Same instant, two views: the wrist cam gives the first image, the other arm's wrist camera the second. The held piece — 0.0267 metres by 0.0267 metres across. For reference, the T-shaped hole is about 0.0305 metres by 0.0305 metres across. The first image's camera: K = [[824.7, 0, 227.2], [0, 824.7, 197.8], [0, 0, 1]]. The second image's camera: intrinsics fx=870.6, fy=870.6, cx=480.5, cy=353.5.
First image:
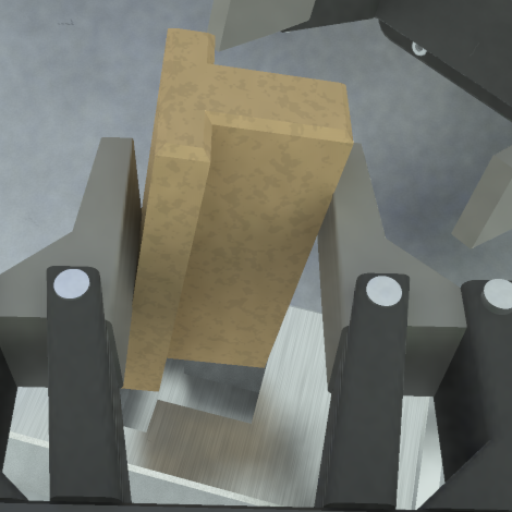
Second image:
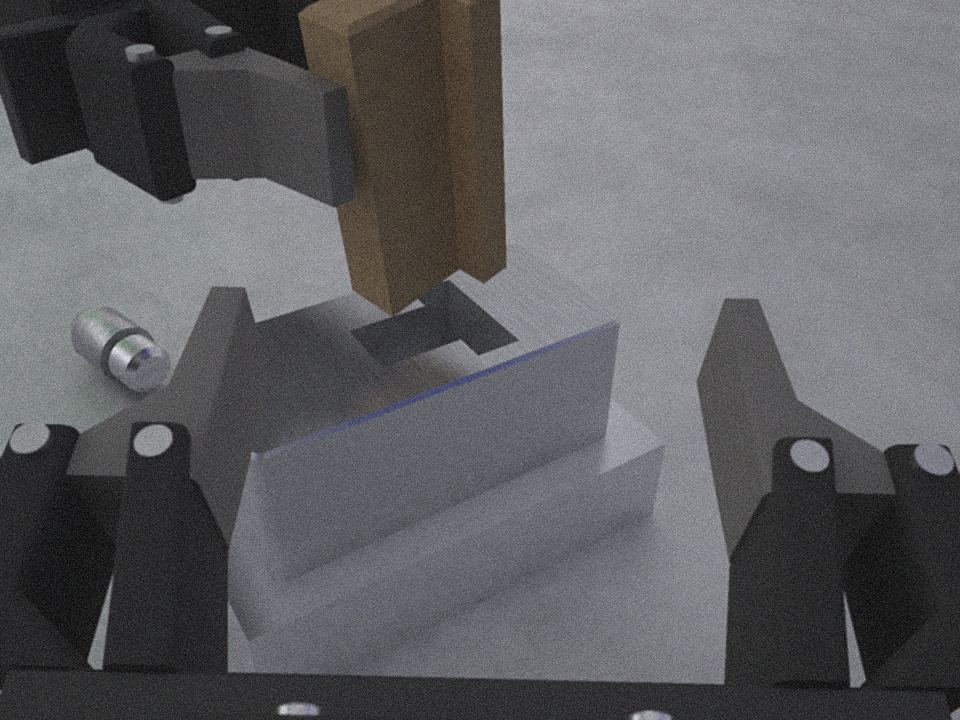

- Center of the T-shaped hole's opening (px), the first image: (189, 369)
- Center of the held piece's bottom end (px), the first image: (195, 336)
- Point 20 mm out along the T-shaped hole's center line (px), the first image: (186, 322)
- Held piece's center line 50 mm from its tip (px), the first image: (242, 155)
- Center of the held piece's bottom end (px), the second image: (419, 275)
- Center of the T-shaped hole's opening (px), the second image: (425, 327)
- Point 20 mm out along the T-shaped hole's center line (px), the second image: (423, 250)
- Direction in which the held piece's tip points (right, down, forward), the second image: [0.04, 0.69, 0.72]
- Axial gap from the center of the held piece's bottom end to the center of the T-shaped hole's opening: 14.4 mm
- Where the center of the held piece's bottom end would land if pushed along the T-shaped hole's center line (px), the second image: (421, 330)
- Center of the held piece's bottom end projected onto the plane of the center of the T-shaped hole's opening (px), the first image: (196, 369)
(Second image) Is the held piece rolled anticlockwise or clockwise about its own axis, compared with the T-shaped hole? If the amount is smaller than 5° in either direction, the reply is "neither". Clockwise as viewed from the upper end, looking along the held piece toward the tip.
Anticlockwise
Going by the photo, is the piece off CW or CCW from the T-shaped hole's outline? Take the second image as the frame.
It's off 14° CCW.
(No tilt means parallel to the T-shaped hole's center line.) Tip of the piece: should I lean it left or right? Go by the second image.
Left.
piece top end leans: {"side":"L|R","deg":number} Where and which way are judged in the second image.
{"side":"L","deg":4}
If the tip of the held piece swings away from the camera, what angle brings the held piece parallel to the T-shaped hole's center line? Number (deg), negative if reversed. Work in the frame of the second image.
-10
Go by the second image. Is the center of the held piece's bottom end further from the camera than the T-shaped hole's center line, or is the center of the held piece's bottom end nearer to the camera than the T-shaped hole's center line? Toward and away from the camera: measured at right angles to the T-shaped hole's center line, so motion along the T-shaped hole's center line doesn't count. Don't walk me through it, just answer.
Nearer
